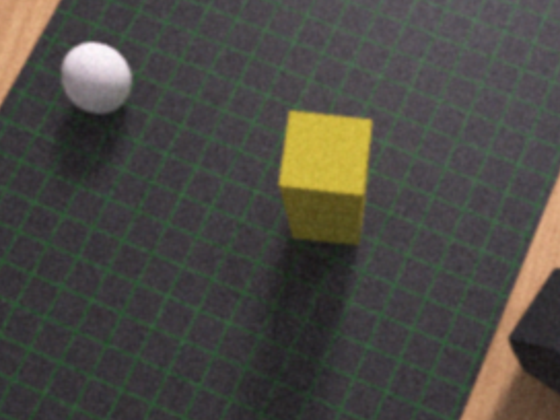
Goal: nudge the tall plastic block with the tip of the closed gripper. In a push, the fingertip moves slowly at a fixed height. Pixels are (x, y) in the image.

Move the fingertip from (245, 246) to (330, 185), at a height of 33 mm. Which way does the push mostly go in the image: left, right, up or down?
right

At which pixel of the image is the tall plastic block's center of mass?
(328, 184)

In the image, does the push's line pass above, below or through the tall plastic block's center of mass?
Through it

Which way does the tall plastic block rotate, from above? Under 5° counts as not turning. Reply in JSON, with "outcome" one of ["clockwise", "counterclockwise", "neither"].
{"outcome": "neither"}
